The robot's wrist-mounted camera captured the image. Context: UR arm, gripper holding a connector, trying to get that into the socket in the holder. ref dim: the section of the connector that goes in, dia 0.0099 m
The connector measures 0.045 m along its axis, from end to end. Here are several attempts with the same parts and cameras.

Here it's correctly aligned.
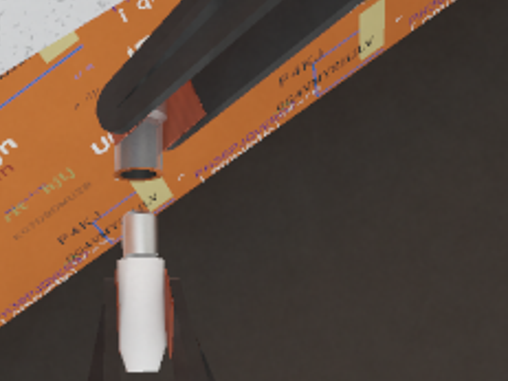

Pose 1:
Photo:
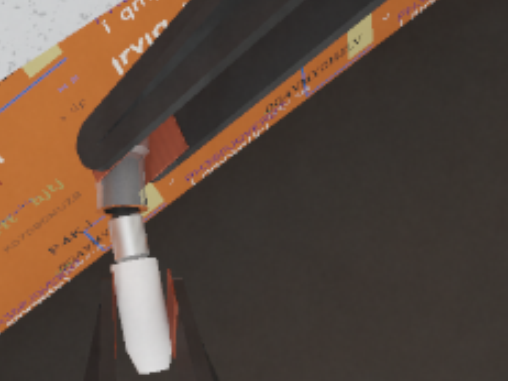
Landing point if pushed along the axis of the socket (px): (123, 211)
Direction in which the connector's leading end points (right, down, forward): [-0.19, -0.98, 0.08]
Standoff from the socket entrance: 1 mm

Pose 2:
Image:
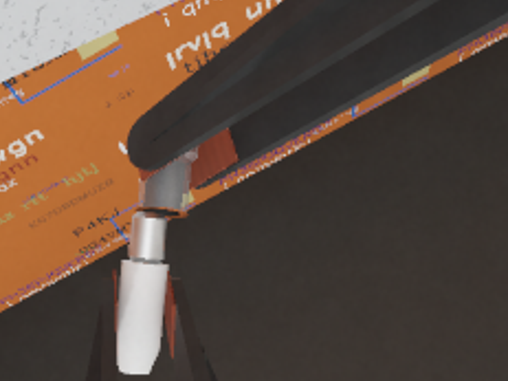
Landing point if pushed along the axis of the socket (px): (150, 210)
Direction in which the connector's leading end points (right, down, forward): [0.10, -0.99, -0.05]
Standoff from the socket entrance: 1 mm

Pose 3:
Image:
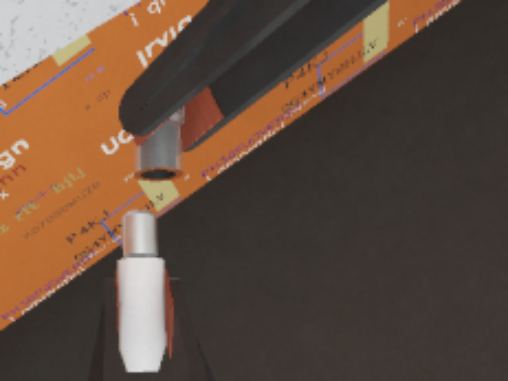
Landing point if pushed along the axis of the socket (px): (138, 166)
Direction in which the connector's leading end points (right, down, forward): [-0.02, -0.99, 0.15]
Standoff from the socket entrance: 13 mm
